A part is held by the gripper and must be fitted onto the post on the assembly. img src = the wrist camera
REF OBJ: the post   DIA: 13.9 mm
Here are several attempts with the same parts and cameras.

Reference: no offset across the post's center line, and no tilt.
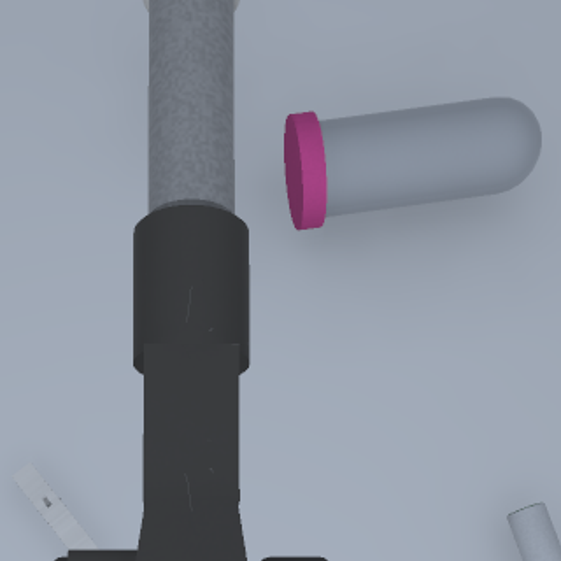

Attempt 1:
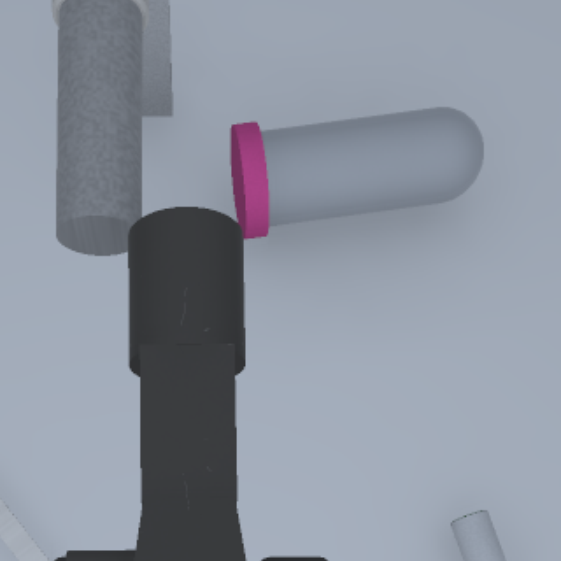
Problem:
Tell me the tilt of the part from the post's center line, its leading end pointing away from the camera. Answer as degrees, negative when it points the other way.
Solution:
1
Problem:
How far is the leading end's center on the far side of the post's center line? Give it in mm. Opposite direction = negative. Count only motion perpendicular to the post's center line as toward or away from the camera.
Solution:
-1.8
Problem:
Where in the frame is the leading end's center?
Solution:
(185, 235)
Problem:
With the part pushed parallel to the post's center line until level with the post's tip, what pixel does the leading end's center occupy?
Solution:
(185, 233)

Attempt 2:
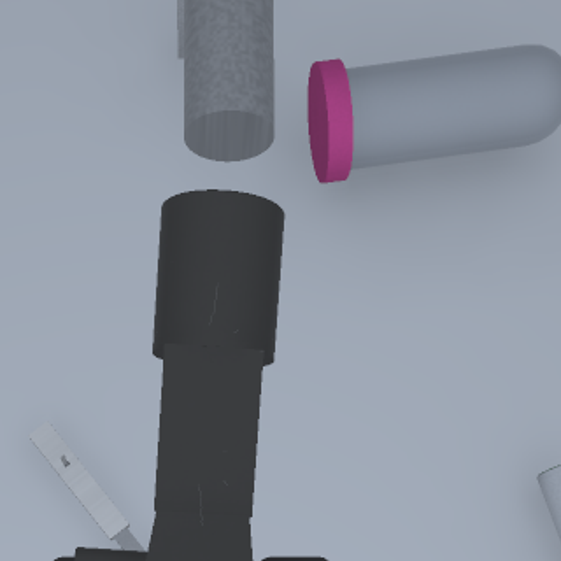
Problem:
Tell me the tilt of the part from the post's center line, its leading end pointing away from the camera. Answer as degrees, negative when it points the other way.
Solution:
-10
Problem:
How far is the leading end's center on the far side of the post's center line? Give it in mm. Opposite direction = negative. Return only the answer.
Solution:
-2.3
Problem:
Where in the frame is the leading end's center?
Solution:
(223, 210)
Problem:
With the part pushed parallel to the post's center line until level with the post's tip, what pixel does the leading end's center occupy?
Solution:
(222, 128)

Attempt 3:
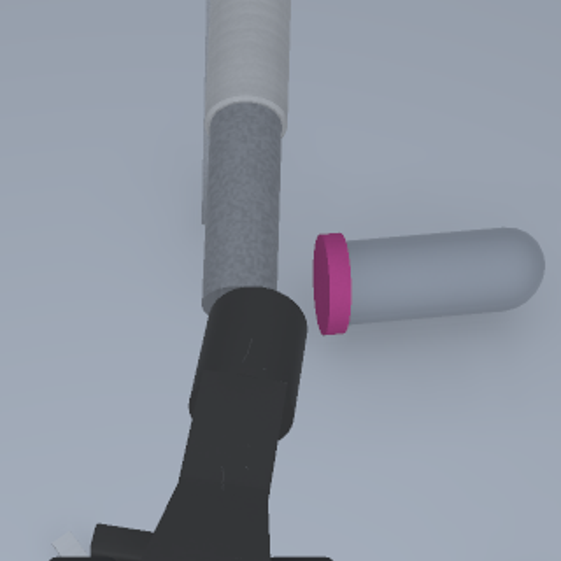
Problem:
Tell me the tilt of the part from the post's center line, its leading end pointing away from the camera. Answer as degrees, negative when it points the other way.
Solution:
19
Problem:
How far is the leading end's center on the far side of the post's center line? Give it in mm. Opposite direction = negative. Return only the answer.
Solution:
0.2
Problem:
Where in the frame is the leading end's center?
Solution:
(257, 325)
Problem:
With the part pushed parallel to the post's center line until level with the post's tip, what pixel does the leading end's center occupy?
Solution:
(258, 307)
